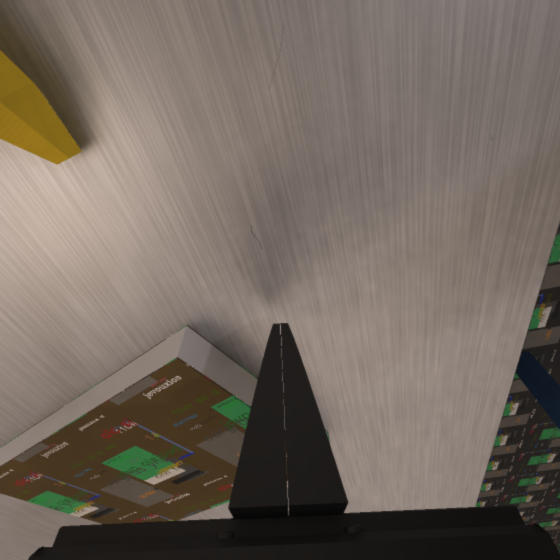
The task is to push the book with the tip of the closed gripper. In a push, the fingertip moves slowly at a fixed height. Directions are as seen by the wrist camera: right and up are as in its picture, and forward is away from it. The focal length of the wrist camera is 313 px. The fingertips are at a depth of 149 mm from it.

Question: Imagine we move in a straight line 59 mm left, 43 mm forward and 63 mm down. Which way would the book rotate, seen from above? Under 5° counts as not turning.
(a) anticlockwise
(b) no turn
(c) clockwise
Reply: b

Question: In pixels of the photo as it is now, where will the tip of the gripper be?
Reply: (183, 420)
